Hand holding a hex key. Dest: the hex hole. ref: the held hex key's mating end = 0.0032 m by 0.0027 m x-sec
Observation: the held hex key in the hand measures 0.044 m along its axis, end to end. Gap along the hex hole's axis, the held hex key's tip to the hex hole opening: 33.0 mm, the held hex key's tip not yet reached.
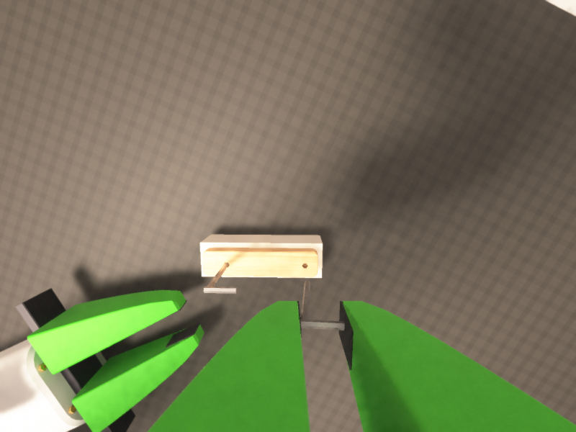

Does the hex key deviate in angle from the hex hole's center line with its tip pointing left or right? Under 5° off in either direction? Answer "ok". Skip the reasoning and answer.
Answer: ok
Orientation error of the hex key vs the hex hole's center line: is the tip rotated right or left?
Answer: Right
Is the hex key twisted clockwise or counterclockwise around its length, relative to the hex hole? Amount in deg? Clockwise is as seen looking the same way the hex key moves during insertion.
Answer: Hard to tell from this view: probably between 9° clockwise and 40° counterclockwise. A closer look or another angle would help.
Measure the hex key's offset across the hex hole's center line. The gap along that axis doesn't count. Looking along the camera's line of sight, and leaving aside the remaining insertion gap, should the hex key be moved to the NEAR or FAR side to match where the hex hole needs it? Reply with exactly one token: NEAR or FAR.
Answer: FAR
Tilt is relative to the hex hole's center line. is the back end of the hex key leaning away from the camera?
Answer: no
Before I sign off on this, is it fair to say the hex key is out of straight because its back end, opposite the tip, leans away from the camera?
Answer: No
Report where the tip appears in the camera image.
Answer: [307, 283]
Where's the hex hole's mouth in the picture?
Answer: [305, 265]
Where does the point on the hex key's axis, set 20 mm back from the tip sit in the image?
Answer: [306, 299]
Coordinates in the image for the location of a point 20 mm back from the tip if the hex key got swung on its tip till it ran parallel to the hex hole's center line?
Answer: [308, 300]
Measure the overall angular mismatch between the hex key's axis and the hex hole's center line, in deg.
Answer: 4°
